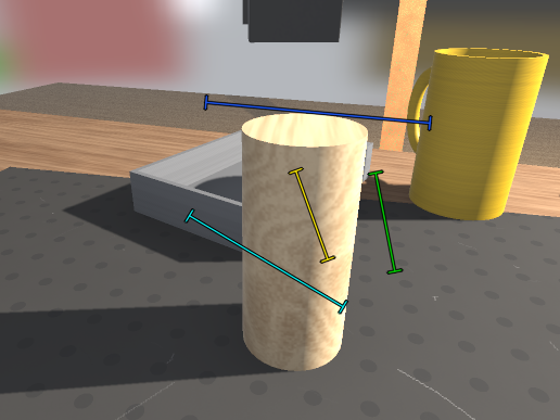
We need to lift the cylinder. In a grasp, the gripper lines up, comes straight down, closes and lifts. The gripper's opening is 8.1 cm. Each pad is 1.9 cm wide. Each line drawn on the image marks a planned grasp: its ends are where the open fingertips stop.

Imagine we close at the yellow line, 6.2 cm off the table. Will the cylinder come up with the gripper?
Yes
